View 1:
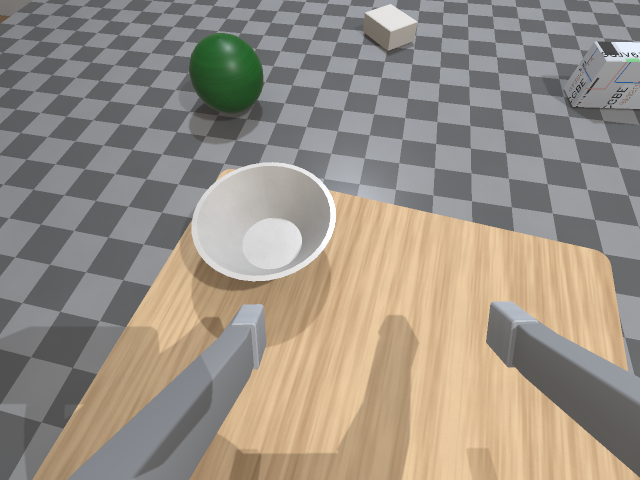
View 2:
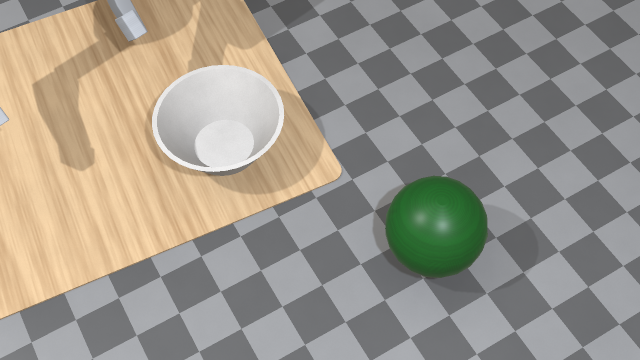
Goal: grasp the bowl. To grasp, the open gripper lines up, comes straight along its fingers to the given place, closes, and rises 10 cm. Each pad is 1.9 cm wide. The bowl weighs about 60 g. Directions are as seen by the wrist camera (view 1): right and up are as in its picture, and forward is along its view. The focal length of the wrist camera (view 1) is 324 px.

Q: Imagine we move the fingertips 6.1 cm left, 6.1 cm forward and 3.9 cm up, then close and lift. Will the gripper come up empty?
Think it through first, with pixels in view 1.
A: Open fingertips: [188, 241] and [345, 238]
Their height above the table: 3.2 cm
Way in: clear.
The fingers overlap it by 2.0 cm from their tips.
Width at the pads: 9.0 cm
Once gripped, the pads press on it about 15° from head-on.
Weight: about 60 g
Center of mass: [269, 232]
The pads can hold that.
Answer: No.
